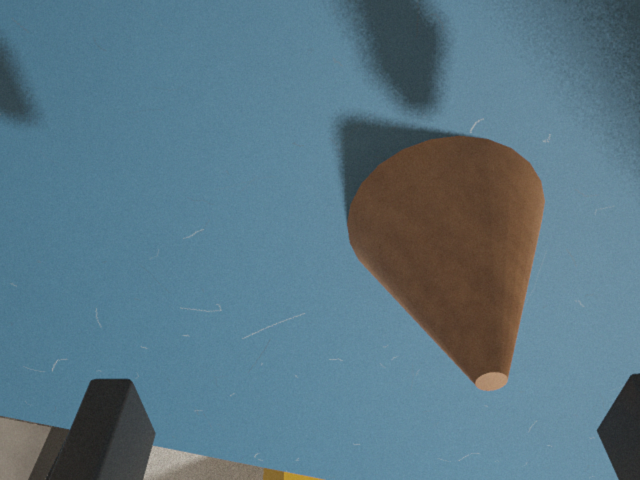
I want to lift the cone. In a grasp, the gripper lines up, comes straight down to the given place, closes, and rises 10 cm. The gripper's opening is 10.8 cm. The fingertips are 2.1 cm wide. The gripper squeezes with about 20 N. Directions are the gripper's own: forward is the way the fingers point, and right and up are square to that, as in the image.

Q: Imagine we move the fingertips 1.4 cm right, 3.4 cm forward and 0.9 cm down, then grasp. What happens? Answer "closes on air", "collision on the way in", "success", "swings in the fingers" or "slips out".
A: success

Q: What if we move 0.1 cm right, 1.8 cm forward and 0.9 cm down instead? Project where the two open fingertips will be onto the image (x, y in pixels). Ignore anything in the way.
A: (175, 367) and (574, 362)

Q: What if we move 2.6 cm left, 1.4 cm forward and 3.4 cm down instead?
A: (99, 428) and (460, 425)

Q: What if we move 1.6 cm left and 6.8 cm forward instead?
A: (154, 228) and (474, 223)

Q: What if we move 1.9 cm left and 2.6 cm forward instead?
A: (103, 323) and (498, 318)

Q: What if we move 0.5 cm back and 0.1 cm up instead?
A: (137, 427) and (623, 423)

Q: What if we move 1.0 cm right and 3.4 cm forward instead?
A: (212, 301) and (594, 296)
